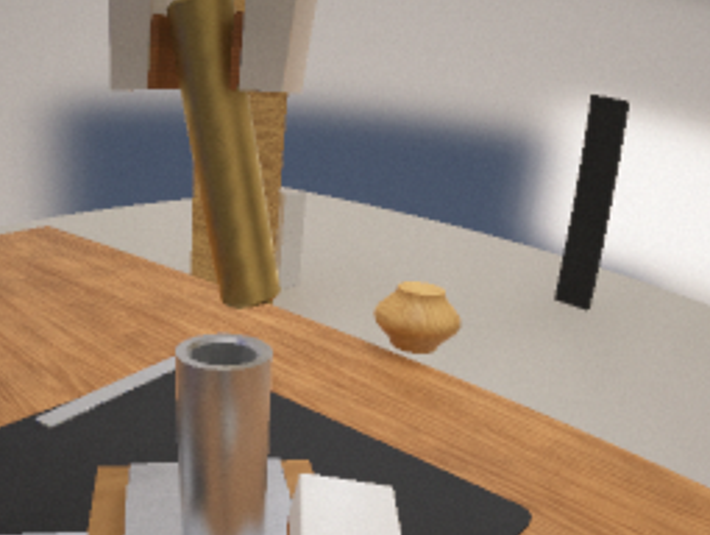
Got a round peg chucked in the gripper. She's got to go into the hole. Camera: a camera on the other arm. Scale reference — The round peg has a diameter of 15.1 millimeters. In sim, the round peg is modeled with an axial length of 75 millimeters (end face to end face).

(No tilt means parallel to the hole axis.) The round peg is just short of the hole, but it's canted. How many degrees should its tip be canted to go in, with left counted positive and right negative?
+12.8°

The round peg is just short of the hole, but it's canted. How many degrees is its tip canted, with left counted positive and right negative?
-12.8°

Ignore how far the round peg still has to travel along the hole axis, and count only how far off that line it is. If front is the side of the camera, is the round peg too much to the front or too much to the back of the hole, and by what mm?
Too much to the back, 17 mm.

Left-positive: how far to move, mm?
6 mm

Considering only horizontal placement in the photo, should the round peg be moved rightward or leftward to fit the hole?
It should be moved leftward.

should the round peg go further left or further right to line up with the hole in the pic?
further left
